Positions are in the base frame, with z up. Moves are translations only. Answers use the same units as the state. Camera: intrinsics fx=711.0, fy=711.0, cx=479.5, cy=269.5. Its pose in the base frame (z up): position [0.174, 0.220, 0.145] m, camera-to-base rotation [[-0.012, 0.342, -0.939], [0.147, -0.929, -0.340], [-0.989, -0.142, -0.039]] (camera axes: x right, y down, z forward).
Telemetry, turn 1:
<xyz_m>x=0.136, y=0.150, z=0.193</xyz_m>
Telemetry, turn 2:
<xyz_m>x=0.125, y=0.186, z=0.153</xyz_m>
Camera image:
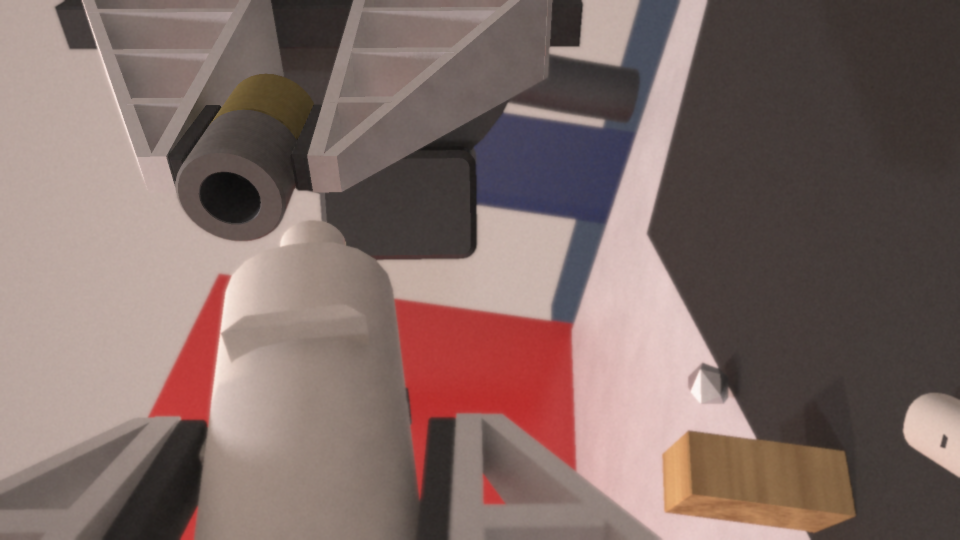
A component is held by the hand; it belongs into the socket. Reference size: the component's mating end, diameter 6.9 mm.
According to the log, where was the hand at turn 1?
x=0.136, y=0.150, z=0.193

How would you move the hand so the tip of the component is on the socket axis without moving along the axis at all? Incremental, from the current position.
x=0.000, y=-0.002, z=0.012
